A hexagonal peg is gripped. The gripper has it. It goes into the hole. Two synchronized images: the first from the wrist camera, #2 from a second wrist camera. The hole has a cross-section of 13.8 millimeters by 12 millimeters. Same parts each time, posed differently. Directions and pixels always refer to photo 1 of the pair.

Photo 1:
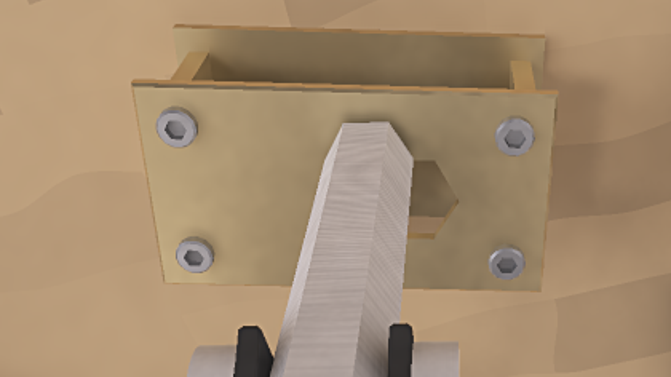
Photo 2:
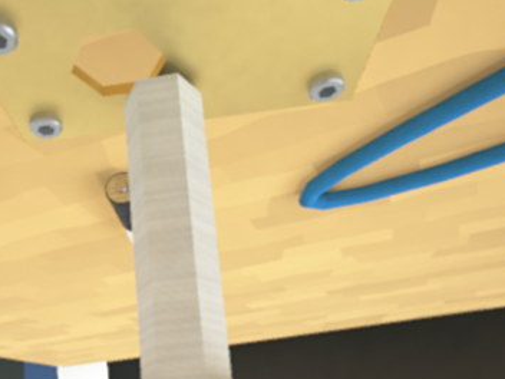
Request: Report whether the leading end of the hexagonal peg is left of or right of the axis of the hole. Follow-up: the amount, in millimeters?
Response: 6 mm left
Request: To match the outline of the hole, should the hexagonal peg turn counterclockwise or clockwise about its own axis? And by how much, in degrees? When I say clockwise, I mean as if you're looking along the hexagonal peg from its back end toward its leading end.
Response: 3° clockwise
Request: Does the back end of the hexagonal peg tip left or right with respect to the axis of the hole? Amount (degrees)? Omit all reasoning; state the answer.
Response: 0°
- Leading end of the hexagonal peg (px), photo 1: (369,159)
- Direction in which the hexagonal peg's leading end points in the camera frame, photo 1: [-0.01, -0.58, 0.81]

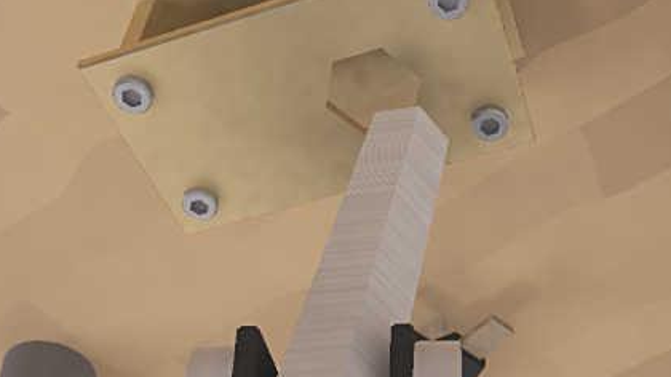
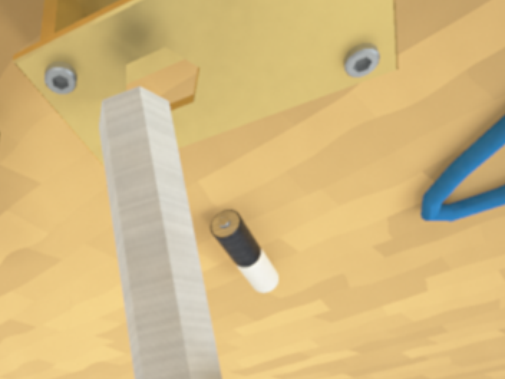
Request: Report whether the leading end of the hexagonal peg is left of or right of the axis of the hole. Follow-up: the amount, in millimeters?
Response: 5 mm right
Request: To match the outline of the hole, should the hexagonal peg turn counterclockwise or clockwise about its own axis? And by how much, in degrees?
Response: 7° counterclockwise
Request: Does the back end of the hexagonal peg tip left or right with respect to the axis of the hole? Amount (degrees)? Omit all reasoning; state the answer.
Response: 7° left
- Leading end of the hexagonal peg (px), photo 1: (405,145)
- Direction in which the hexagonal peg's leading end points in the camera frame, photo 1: [0.08, -0.61, 0.79]

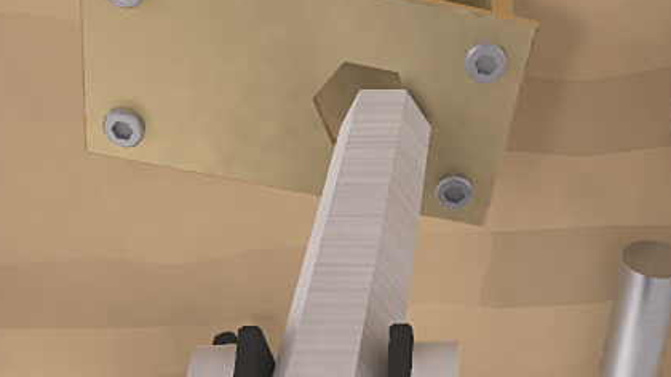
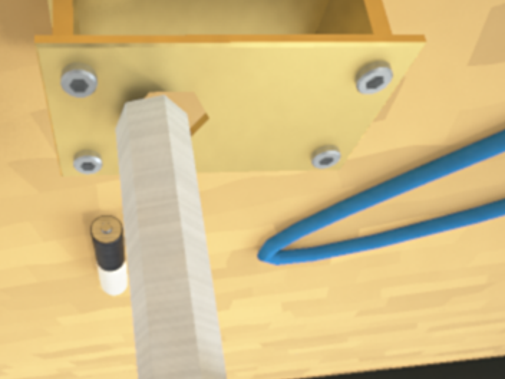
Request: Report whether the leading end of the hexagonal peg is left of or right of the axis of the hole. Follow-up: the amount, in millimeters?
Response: 3 mm right
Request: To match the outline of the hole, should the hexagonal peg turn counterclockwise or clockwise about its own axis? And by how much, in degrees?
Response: 13° clockwise
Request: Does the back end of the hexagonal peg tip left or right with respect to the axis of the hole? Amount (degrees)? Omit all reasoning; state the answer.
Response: 2° left
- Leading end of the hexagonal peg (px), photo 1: (385,126)
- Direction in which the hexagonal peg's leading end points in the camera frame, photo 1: [0.04, -0.66, 0.75]

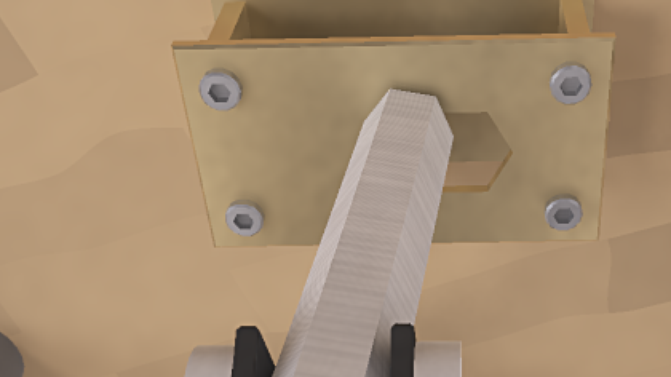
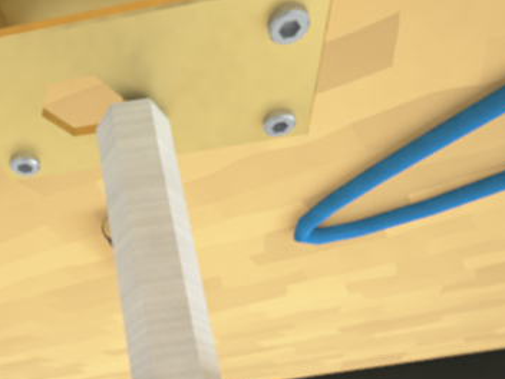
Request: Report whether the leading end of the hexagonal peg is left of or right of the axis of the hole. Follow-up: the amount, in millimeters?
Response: 7 mm left
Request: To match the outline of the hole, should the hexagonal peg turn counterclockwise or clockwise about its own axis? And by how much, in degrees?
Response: 9° counterclockwise
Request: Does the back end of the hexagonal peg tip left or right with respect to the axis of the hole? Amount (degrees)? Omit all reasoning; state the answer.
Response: 6° left
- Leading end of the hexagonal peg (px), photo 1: (408,128)
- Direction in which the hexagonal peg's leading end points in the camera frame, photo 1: [0.09, -0.65, 0.75]

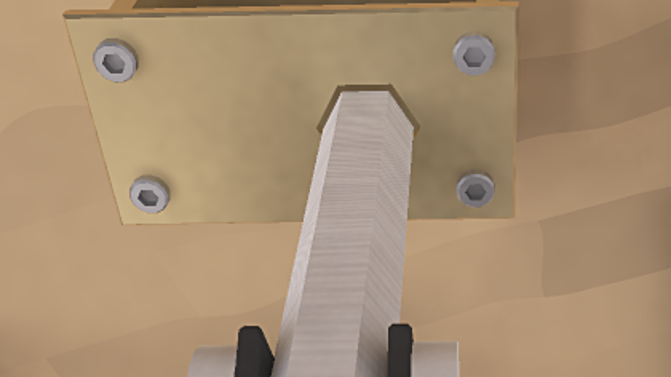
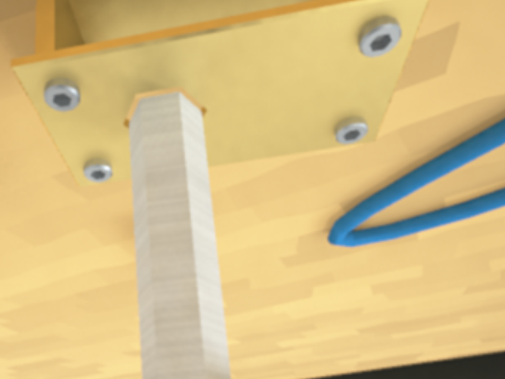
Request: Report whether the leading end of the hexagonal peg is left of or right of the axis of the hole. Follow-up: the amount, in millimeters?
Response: 0 mm
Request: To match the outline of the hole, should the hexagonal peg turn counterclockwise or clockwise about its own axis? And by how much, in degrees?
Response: 0°
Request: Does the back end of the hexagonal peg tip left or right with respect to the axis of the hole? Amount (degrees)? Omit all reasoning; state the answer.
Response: 0°
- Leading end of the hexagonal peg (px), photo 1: (368,128)
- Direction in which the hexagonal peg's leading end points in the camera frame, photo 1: [-0.01, -0.65, 0.76]
